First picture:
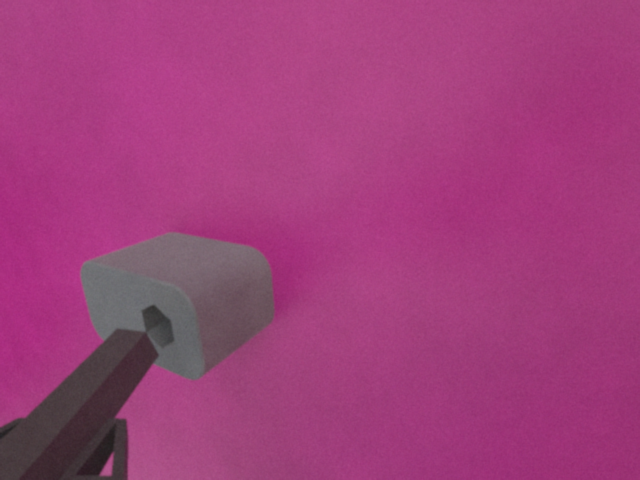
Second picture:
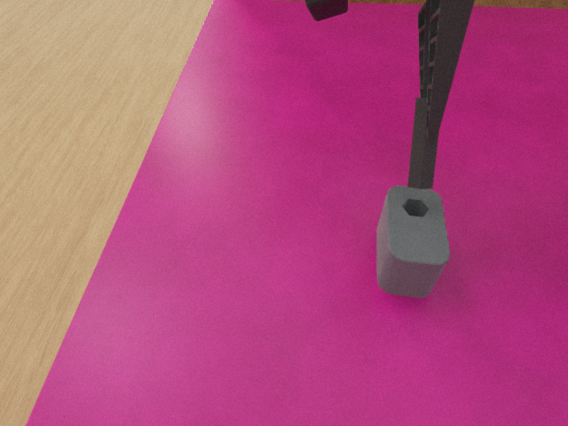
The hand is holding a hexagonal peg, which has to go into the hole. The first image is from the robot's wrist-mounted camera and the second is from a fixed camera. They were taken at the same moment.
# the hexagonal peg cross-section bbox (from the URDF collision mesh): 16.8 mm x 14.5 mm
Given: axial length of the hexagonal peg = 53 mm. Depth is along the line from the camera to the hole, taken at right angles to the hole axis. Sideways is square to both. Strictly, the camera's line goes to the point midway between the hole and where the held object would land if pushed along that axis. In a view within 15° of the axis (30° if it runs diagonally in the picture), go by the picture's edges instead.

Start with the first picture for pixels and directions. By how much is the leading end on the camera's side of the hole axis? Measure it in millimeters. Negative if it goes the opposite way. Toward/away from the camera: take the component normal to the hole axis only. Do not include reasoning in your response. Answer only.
4.8
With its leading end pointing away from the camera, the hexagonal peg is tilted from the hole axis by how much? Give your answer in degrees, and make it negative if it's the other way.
29
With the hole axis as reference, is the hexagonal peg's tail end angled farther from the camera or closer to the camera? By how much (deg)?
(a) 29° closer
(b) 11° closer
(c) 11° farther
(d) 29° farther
a
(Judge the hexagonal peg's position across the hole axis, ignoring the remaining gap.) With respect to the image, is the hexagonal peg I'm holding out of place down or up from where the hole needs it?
down
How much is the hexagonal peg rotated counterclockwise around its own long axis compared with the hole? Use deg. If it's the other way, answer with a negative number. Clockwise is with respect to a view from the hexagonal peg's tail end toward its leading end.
21
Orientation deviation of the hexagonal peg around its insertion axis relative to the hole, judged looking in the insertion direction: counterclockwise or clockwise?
counterclockwise
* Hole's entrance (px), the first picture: (157, 326)
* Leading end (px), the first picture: (130, 352)
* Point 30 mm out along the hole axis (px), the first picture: (65, 378)
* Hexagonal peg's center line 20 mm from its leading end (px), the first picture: (95, 393)
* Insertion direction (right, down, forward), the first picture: [0.50, -0.30, 0.81]
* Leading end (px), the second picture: (419, 186)
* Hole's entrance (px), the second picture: (415, 207)
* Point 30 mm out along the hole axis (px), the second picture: (428, 173)
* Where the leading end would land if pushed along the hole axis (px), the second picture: (414, 201)
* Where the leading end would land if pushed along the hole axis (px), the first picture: (168, 329)
